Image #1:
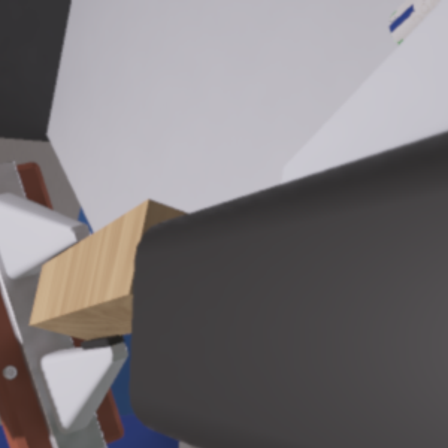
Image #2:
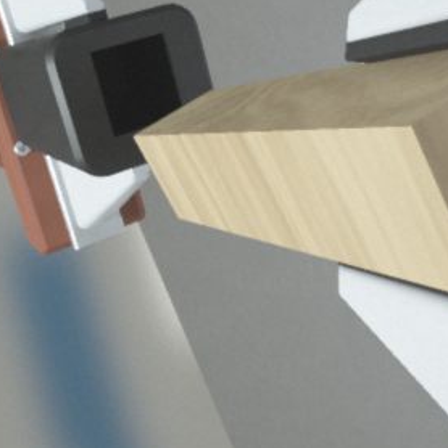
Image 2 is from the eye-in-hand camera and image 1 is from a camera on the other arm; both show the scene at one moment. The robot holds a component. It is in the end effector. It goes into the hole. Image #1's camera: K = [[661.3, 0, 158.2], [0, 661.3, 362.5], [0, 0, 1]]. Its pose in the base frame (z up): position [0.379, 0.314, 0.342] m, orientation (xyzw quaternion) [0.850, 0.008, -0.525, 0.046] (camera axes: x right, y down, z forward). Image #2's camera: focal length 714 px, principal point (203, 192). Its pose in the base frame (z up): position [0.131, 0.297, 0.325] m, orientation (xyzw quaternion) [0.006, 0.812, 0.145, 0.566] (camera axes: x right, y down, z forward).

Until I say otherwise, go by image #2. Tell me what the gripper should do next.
Tilt the component's back end 4° down in the image, pivoting on its leading end. Roll it 12° clockwise, as seen from its back end. Move the component 13 mm up in the image and 6 mm toward the camera. Then guide it straight in.
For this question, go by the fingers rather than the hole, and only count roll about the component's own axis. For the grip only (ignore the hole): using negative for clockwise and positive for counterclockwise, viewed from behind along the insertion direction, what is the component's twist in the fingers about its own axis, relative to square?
31°
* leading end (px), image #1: (182, 260)
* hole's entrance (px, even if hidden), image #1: (234, 337)
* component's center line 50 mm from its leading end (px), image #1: (99, 290)
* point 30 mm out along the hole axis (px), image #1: (161, 333)
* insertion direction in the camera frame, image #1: [0.40, 0.06, -0.91]
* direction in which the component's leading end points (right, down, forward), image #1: [0.40, -0.02, -0.91]
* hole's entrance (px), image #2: (142, 83)
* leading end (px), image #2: (195, 153)
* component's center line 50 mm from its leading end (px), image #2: (331, 158)
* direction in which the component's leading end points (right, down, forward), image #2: [-0.38, -0.06, 0.92]
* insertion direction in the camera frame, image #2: [-0.41, -0.14, 0.90]
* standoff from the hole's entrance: 21 mm
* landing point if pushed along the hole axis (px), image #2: (158, 145)
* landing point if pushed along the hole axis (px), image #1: (237, 250)
